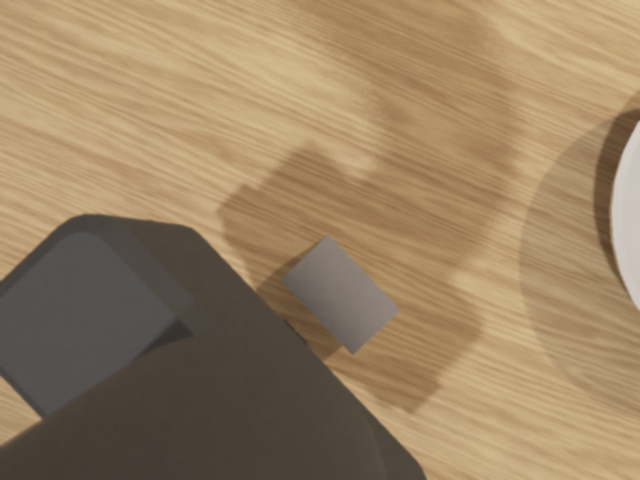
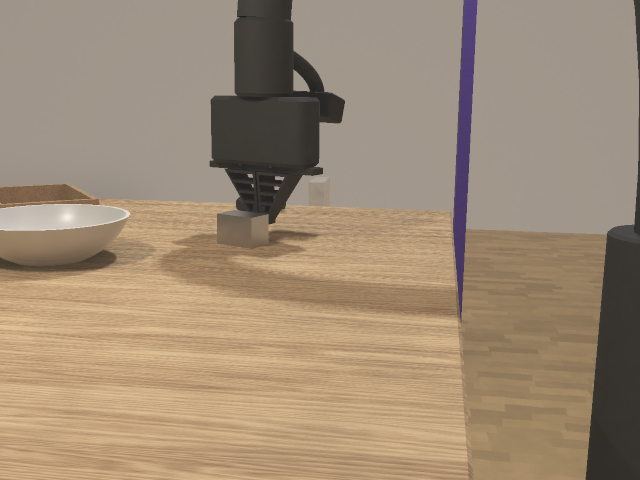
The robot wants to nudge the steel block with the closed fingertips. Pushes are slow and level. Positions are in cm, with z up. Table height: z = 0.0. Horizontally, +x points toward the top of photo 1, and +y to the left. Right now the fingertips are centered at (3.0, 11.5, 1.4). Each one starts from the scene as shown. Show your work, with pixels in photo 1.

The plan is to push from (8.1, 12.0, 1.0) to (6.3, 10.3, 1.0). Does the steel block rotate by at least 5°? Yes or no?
Center of mass: (339, 291)
Path: (268, 217) to (311, 261)
The line of the push goes through the center of mass.
That leaves almost no lever to turn it.
Answer: No

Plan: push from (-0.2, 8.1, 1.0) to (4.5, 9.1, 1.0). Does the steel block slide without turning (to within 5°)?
Center of mass: (339, 291)
Path: (367, 425) to (340, 307)
Looking along the push, its line passes 0.1 cm left of the center of mass.
That leaves almost no lever to turn it.
Answer: Yes
